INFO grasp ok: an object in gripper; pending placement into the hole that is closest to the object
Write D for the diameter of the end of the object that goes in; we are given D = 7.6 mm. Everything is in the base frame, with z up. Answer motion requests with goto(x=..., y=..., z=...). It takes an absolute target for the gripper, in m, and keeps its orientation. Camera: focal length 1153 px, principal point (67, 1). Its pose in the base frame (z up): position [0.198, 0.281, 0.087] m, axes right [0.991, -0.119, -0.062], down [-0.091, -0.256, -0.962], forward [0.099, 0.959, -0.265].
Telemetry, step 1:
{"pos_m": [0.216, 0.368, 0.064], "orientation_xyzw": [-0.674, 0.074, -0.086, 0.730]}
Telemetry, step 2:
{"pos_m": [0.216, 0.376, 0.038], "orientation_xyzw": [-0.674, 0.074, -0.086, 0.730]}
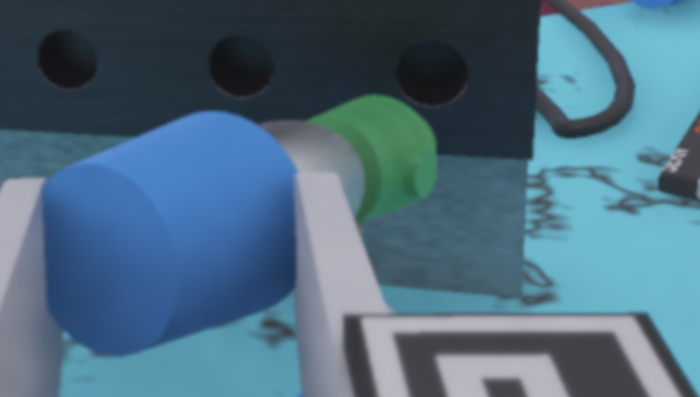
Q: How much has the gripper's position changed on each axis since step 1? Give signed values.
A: [0.000, 0.008, -0.026]
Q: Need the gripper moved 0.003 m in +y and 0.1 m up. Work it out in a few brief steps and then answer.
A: Now at [0.216, 0.376, 0.038]
Move by [0.000, 0.003, 0.100]
x: 0.216 + 0.000 = 0.216
y: 0.376 + 0.003 = 0.379
z: 0.038 + 0.100 = 0.138
Answer: goto(x=0.216, y=0.379, z=0.138)
